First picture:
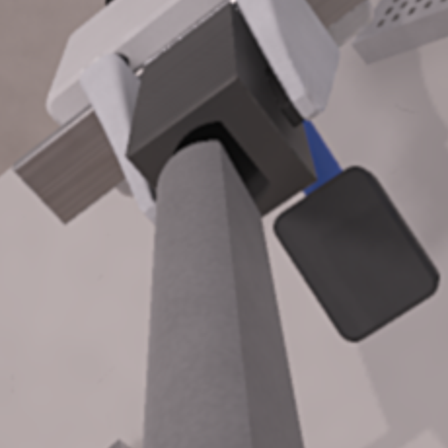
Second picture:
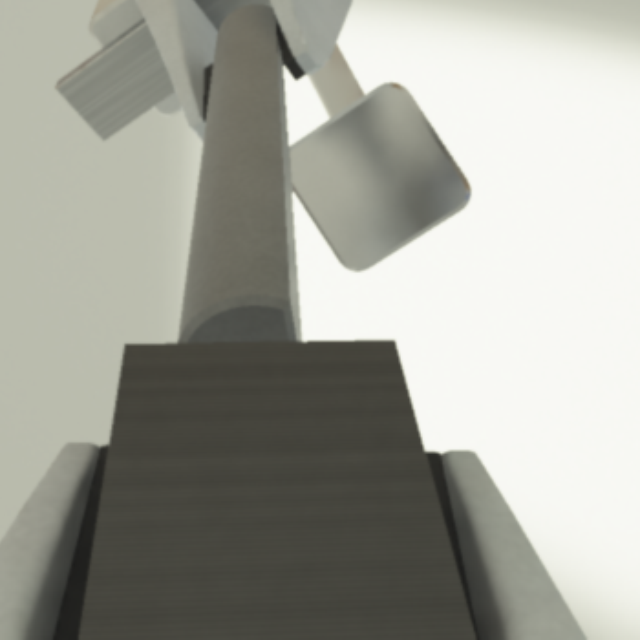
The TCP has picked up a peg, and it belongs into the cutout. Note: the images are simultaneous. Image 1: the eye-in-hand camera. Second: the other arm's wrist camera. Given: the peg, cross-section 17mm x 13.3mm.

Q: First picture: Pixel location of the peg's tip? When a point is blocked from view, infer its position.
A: [212, 191]
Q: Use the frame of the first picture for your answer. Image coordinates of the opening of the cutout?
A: [222, 169]
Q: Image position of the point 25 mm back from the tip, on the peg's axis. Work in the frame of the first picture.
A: [218, 269]
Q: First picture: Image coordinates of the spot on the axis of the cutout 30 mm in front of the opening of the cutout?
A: [225, 255]
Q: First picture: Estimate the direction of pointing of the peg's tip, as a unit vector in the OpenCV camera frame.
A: [-0.08, -0.46, 0.88]
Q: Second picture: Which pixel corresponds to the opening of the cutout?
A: [259, 437]
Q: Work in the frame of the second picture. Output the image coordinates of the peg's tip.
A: [254, 363]
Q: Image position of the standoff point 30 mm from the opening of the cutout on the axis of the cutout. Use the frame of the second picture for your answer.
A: [251, 257]
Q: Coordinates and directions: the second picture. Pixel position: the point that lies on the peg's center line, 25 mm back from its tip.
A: [255, 238]
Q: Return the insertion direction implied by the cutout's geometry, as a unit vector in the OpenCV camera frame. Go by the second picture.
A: [0.05, 0.50, -0.86]
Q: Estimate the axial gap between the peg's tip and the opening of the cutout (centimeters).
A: 1.35 cm
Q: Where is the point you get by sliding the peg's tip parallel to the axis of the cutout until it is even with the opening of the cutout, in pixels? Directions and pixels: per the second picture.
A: [258, 458]
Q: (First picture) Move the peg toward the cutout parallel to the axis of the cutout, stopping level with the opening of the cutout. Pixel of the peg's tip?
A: [212, 157]
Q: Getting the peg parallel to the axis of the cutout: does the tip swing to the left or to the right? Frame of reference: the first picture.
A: right
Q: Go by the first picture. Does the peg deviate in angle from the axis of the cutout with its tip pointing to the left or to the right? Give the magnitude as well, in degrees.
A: left, 1.6°
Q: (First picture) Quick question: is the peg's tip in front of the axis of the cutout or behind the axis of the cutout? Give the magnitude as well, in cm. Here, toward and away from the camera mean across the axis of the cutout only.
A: in front, 0.22 cm
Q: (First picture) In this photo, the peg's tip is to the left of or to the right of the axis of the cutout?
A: left
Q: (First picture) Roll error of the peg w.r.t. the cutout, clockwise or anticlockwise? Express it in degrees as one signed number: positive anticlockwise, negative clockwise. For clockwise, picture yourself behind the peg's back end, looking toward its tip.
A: -9.1
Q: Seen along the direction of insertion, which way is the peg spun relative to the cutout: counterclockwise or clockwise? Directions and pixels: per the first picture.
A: It's spun clockwise.
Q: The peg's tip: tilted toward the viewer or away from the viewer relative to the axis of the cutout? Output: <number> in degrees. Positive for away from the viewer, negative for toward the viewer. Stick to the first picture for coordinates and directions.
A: 1.2
